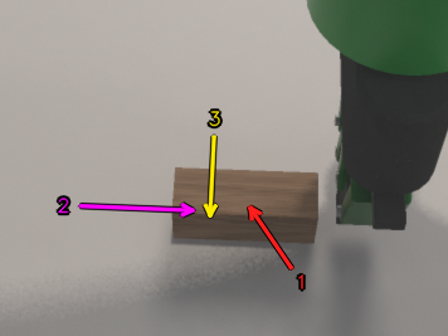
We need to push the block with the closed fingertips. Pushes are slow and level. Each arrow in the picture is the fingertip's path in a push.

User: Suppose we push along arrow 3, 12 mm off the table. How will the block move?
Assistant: It slides, and turns counterclockwise by about 45° (seen from above).
